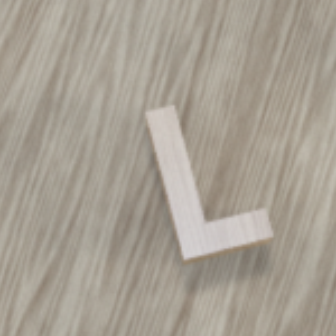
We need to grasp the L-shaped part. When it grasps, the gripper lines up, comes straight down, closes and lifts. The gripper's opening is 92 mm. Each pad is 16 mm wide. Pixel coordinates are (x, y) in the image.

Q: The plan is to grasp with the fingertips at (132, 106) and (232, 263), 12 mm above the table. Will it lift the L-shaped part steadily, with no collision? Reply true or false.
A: true
